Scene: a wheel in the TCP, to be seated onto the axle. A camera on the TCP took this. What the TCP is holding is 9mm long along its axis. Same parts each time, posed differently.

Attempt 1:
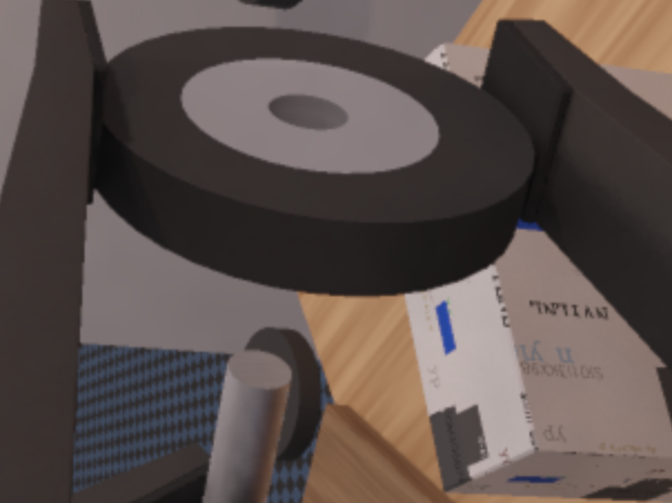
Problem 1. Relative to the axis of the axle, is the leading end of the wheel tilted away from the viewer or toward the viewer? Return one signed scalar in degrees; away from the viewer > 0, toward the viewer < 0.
0

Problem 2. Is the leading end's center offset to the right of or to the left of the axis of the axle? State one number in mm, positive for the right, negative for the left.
0.0

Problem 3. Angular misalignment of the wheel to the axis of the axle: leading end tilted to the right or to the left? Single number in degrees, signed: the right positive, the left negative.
0
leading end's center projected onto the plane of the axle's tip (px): (259, 369)

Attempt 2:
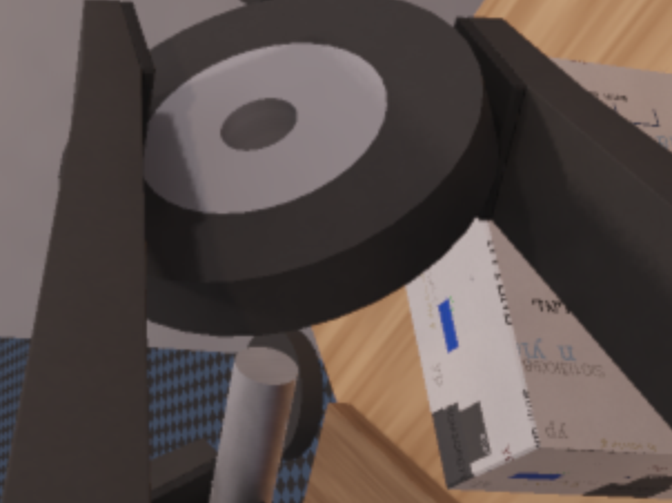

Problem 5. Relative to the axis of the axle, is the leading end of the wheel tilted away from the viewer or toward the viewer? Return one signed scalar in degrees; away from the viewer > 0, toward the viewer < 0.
17

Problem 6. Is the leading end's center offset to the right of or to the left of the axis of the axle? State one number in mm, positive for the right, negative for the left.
-2.2

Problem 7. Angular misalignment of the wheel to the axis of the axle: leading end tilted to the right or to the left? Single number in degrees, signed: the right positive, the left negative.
23
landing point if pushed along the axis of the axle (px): (247, 368)

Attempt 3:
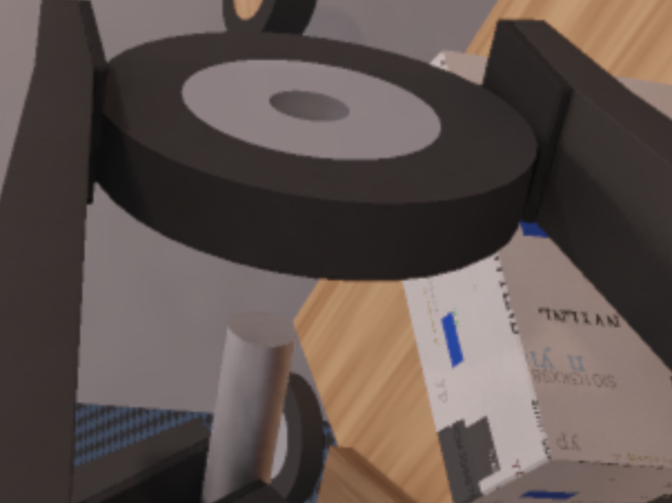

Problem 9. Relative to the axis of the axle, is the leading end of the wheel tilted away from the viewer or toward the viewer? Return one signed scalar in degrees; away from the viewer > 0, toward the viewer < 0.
0

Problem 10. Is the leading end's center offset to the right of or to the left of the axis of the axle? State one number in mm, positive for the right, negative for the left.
1.1

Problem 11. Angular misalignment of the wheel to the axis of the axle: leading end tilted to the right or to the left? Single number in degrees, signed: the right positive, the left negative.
0
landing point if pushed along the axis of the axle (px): (273, 315)

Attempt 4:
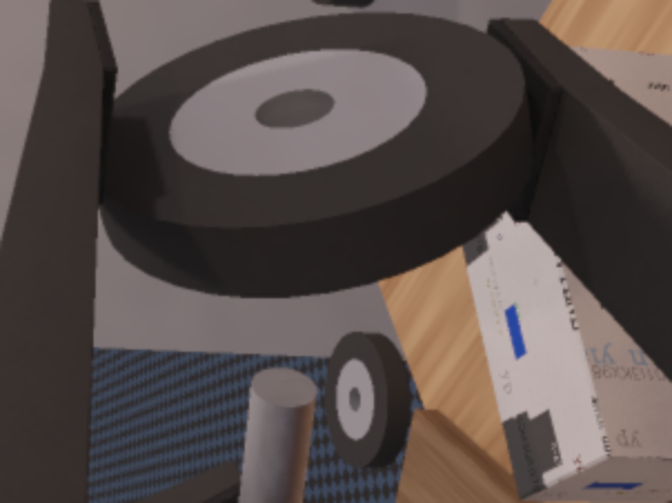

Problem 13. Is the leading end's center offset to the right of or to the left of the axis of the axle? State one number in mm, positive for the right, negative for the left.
0.2

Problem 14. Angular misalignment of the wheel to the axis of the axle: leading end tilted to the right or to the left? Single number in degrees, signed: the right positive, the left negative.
16
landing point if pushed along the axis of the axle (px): (286, 378)
